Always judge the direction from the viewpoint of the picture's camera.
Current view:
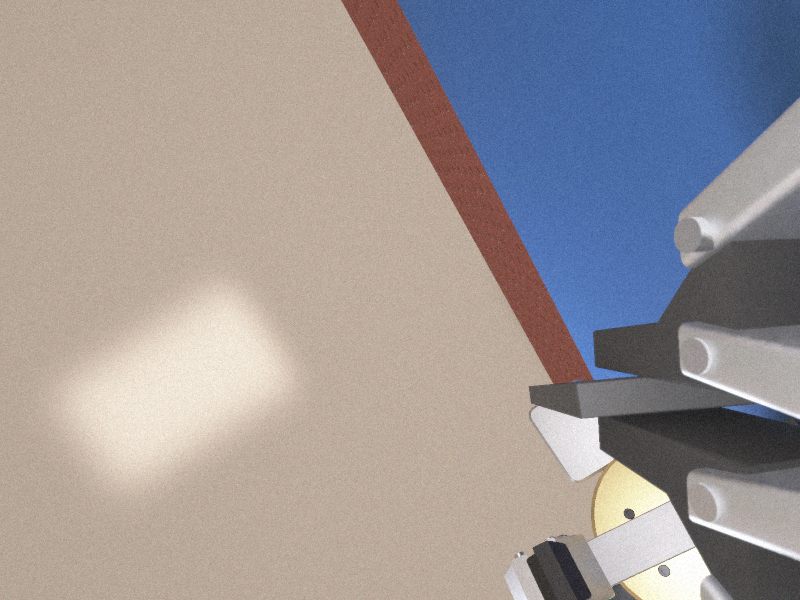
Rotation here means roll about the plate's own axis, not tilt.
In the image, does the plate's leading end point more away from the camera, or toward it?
Away
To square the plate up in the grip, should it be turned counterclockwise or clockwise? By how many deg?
Clockwise, 4°
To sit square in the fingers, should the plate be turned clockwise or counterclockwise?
Clockwise
